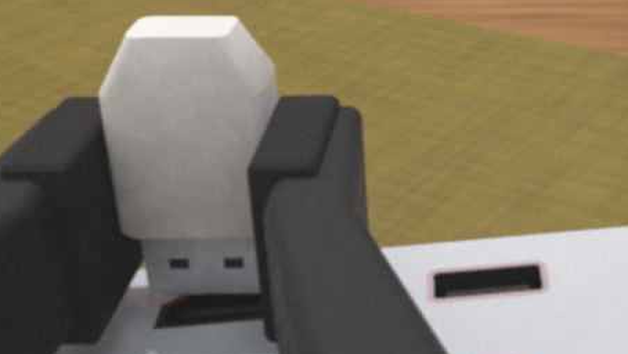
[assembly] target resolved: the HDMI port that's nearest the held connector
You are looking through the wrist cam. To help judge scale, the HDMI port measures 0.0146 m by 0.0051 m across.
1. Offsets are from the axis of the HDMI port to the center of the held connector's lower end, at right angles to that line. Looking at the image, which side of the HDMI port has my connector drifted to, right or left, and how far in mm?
Left, 1.2 mm
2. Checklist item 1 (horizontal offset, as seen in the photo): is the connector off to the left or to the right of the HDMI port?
Left
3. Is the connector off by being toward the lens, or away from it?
Away from the lens, 2.6 mm.
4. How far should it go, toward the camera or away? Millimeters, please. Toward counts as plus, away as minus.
+2.6 mm
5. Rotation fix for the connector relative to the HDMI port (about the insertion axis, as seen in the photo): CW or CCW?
CCW
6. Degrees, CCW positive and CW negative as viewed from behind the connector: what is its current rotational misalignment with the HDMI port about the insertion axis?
-3°
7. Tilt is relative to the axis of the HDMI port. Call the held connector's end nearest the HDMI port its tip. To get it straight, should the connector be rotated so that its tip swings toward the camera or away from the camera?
Away from the camera
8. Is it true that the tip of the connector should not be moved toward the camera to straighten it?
Yes
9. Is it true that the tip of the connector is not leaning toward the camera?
No
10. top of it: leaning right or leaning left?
right
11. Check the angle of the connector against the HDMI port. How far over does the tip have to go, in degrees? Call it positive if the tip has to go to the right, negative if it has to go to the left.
+4°
